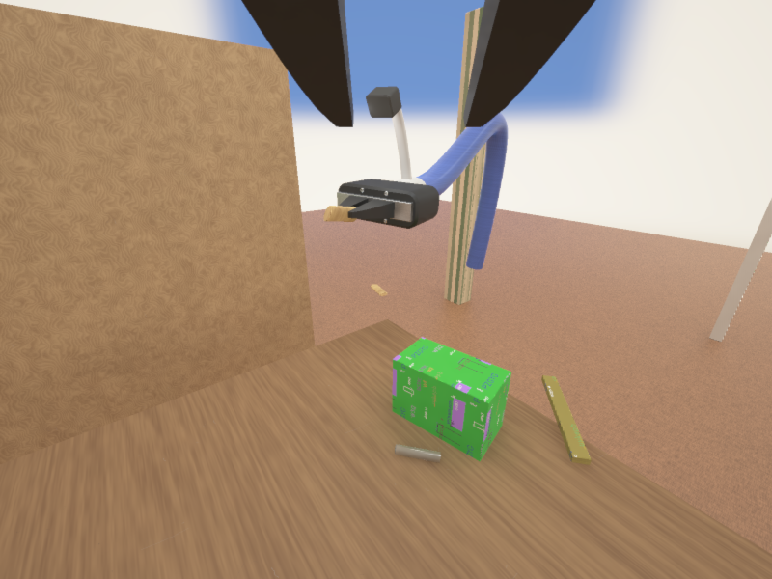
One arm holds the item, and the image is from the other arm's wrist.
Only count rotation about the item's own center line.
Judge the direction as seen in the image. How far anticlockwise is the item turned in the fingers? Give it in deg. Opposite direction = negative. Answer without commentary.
-21
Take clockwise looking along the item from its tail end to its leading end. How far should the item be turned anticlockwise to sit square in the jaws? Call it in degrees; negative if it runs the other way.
-21
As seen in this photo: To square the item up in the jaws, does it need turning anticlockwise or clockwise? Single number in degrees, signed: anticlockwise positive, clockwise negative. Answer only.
21
